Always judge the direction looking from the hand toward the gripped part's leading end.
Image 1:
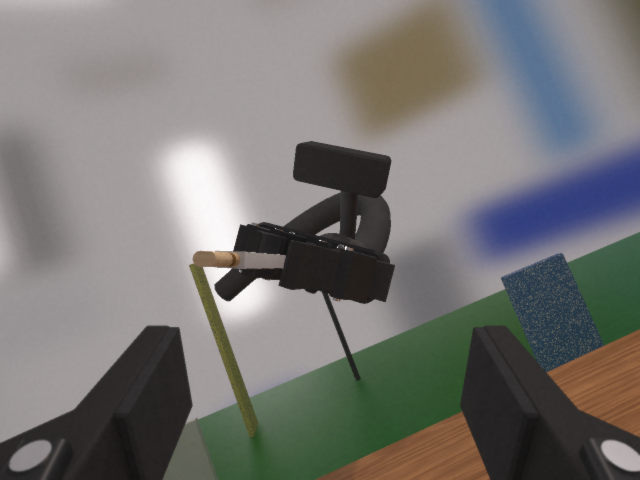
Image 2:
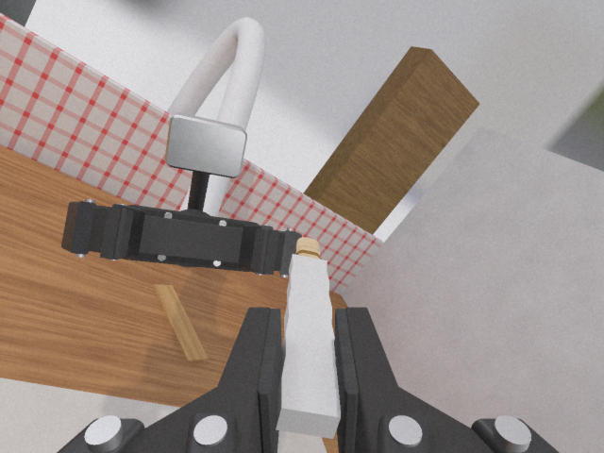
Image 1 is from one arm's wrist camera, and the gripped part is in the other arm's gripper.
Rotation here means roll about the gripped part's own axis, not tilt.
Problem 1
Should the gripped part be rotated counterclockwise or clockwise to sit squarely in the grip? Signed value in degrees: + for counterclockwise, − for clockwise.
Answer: 13
